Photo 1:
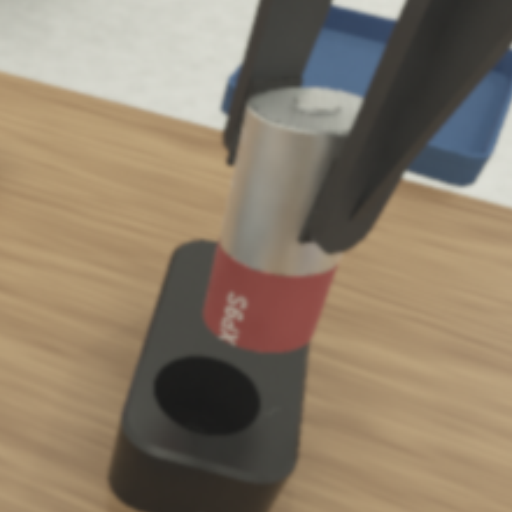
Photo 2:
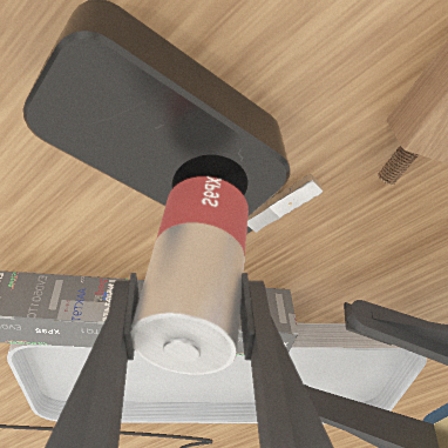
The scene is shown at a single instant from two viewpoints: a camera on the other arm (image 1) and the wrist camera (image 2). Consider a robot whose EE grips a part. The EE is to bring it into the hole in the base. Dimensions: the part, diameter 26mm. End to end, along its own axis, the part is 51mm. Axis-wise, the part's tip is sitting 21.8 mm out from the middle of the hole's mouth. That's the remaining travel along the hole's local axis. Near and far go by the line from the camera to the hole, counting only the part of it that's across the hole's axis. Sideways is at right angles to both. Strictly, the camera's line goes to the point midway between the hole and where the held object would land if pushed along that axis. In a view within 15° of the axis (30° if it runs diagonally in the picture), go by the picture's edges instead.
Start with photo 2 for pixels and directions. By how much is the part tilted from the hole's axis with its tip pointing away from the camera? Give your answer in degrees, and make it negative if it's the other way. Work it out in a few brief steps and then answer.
If it were straight, the part would be seen about 43° from end-on
It's seen about 42° from end-on
Its rear end leans 43 - 42 = 1° nearer to the camera, so its tip points further from the camera
=> 1
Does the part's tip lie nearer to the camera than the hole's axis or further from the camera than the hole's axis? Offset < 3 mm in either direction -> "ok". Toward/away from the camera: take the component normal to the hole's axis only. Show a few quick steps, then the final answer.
Photo 2: tip at [207, 208], hole at [209, 185]
Photo 1: tip at [258, 321], hole at [206, 393]
Let g be the gap along the axis, d the offset away from photo 2's camera, and s the offset to the right in photo 2
s ≈ -1.2 mm
In photo 2 it looks 7.2 mm out along the axis: 0.65 g + 0.76 d = 7.2
In photo 1 it looks 20.5 mm out along the axis: 0.7 g - 0.51 d - 0.5 s = 20.5
Solving: g = 21.8 mm, d = -9.1 mm
=> nearer
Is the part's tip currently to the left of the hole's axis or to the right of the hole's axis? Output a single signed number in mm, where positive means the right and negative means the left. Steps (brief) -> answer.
Tip at [207, 208], hole at [209, 185]
Gap along the axis ≈ 21.8 mm
Pushed straight in, it lands at [205, 165]
Its miss has a component of 3.4 px to the left
Scale that way ≈ 2.78 px/mm
Offset = 3.4 / 2.78 = 1.2 mm
=> -1.2
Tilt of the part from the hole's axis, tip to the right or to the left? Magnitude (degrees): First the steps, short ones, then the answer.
Tip at [207, 208]
50 mm back along its center line: [182, 347]
If it were straight, that would be at [213, 351]
The difference has a component of 30.9 px to the left
At about 4.18 px/mm, that's 30.9 / 4.18 = 7.4 mm
Its rear end leans asin(7.4 / 50) = 9° that way, so its tip points to the right
=> 9° right
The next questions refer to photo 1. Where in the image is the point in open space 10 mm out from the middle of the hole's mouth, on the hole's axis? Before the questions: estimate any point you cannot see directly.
[216, 367]
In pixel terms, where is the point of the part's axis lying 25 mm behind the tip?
[284, 226]
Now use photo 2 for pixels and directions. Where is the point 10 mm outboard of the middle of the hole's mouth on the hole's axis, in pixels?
[210, 204]
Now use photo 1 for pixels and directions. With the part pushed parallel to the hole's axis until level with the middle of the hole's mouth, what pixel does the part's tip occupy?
[233, 381]
